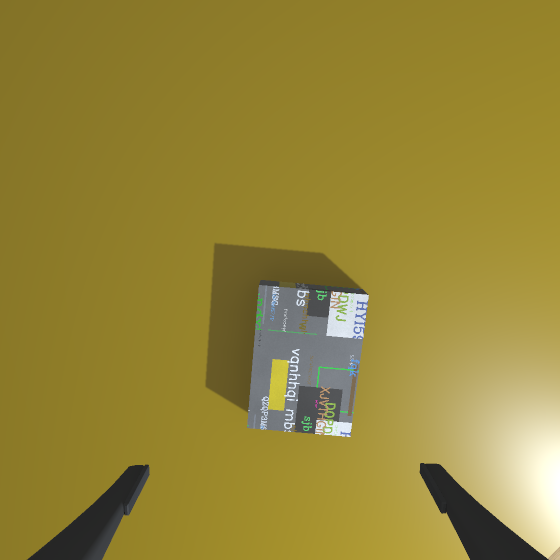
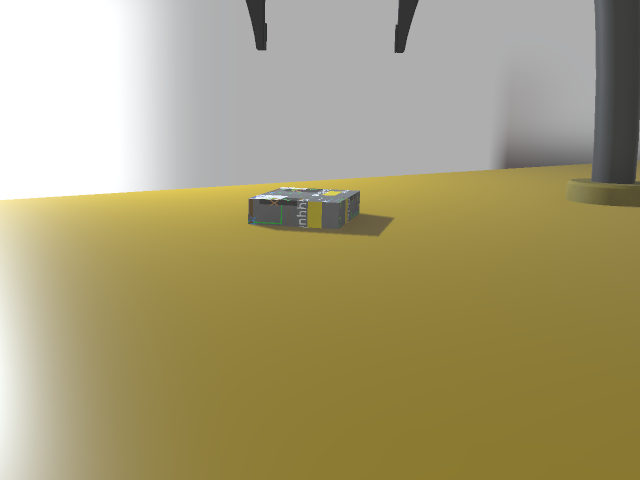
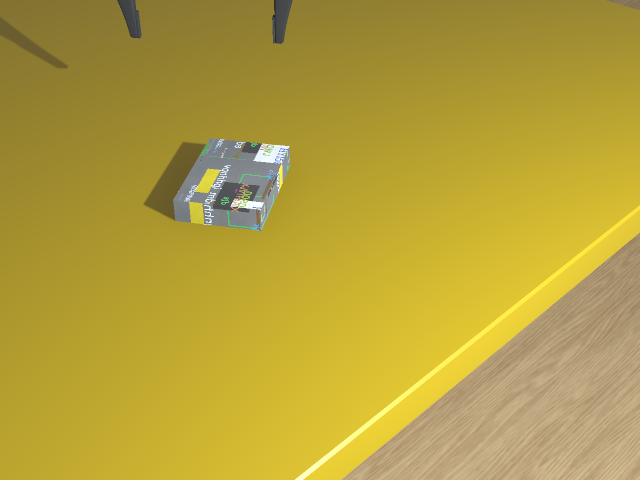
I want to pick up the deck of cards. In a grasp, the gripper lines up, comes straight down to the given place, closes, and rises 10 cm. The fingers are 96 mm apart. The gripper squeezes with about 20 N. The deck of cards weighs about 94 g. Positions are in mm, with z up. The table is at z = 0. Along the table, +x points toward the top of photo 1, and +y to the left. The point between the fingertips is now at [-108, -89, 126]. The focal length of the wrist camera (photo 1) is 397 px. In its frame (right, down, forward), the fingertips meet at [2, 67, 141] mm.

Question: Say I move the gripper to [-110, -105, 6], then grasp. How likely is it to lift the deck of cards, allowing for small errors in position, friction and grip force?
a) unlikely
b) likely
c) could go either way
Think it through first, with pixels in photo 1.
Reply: Open fingertips: [234, 355] and [380, 354]
Their height above the table: 6 mm
Way in: clear.
The fingers overlap it by 12 mm from their tips.
Width at the pads: 66 mm
Once gripped, the pads press on it about 5° from head-on.
Weight: about 94 g
Center of mass: [305, 358], 1 mm horizontally from the middle of where it's gripped
The pads can hold that.
Answer: b

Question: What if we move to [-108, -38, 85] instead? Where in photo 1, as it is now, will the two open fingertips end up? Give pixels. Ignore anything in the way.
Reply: [69, 411] and [278, 410]

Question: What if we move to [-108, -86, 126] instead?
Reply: [142, 469] and [411, 467]

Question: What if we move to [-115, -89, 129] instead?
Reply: [148, 492] and [420, 491]

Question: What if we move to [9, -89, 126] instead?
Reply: [129, 126] and [441, 122]

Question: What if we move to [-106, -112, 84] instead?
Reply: [230, 405] and [439, 404]

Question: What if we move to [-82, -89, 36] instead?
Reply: [199, 326] and [367, 325]

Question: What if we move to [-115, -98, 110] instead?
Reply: [186, 459] and [426, 458]
